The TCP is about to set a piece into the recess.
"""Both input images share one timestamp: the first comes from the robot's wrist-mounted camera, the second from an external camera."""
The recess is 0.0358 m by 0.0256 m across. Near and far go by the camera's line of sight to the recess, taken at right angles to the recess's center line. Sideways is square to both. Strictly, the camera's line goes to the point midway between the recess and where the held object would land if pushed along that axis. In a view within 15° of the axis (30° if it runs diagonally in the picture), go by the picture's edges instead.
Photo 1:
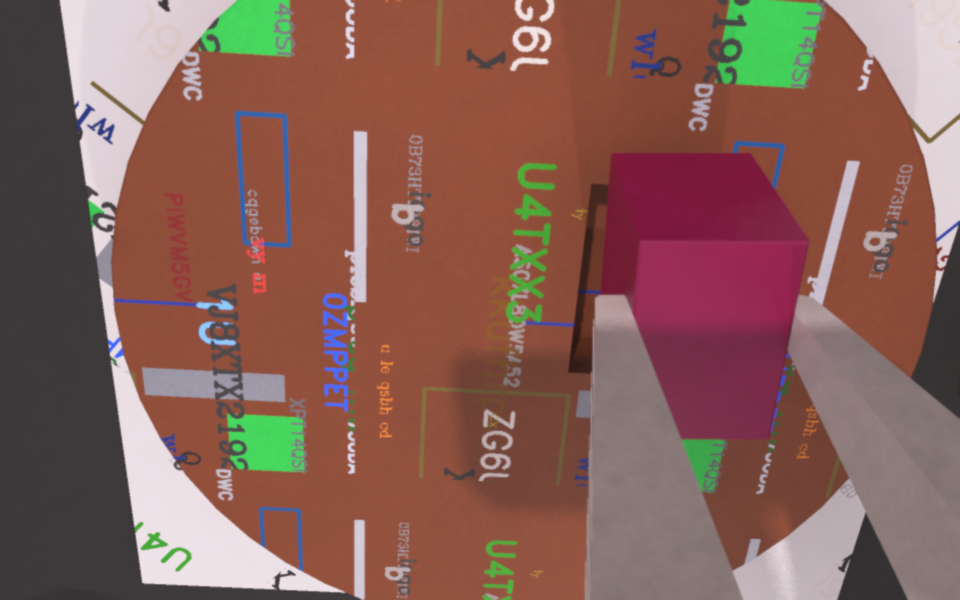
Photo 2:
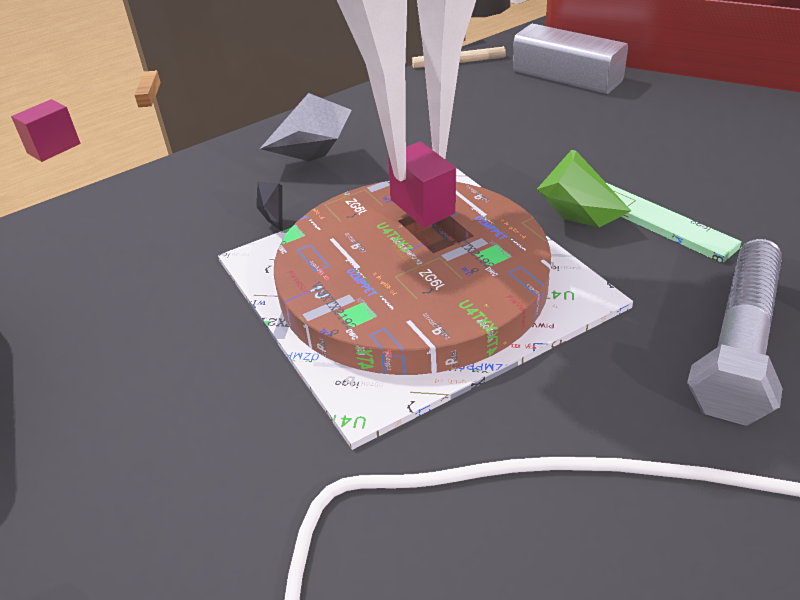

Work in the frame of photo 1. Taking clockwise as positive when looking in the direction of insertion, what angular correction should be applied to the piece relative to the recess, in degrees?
4°
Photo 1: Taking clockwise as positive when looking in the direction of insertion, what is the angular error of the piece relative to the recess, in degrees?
-4°
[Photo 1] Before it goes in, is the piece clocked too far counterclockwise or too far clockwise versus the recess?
counterclockwise
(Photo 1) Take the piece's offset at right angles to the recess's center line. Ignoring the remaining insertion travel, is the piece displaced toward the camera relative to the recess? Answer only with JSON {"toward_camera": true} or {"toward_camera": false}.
{"toward_camera": true}
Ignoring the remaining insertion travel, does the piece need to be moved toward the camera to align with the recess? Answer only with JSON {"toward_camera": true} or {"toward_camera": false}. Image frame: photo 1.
{"toward_camera": false}
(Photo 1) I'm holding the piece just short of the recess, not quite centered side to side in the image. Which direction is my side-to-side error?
Rightward.
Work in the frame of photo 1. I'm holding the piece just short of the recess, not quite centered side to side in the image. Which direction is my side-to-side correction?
Leftward.
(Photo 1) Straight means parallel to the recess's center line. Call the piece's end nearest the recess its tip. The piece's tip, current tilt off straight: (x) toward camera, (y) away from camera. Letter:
x
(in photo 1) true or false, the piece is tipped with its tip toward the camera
true
